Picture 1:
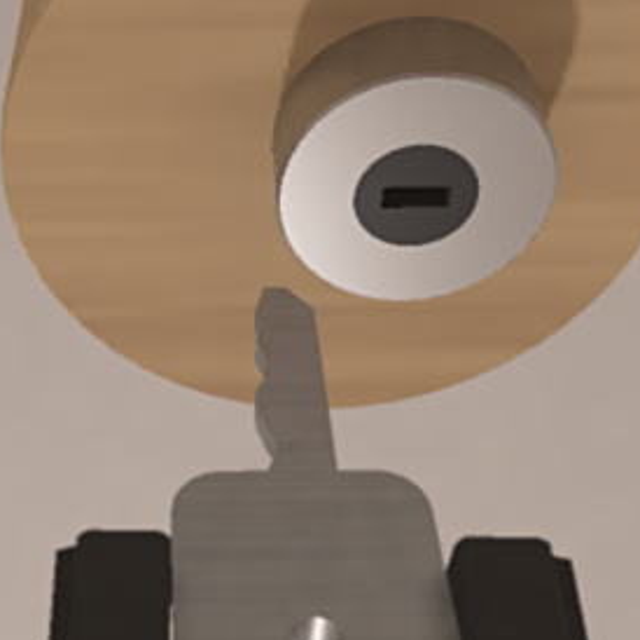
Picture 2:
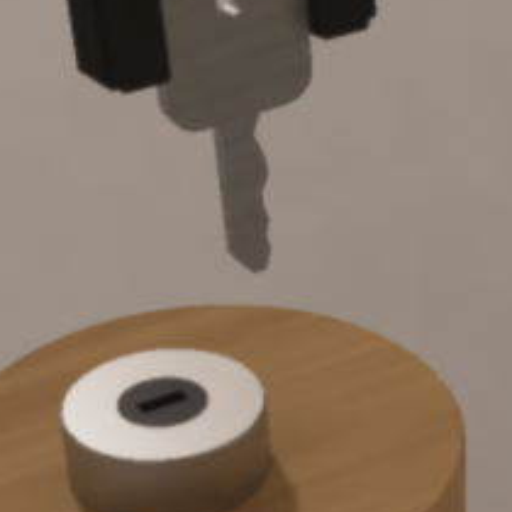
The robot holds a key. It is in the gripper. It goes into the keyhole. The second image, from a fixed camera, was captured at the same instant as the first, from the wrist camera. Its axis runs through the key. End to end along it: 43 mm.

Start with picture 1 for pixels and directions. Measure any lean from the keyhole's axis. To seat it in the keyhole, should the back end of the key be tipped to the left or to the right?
left
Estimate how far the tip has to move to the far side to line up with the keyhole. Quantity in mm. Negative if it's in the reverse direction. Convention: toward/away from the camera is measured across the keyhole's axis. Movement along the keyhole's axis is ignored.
3.7
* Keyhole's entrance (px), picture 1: [415, 197]
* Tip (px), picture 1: [273, 297]
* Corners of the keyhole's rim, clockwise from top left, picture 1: [382, 186], [452, 185], [448, 207], [380, 208]
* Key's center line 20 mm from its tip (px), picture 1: [292, 457]
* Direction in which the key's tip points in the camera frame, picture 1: [0.00, -0.71, 0.70]
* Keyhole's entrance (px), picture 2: [162, 402]
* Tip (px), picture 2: [256, 267]
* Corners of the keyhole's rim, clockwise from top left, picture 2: [135, 405], [181, 390], [189, 398], [143, 414]
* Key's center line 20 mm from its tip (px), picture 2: [241, 133]
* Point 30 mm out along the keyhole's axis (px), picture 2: [142, 206]
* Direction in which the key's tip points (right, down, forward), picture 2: [0.15, 0.86, 0.50]
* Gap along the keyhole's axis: 16.7 mm
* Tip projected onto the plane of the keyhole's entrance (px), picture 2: [263, 373]
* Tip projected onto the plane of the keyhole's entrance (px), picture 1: [267, 189]
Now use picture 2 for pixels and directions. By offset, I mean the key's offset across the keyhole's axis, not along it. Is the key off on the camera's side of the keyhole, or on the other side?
the other side
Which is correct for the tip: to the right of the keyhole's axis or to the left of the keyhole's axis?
Right
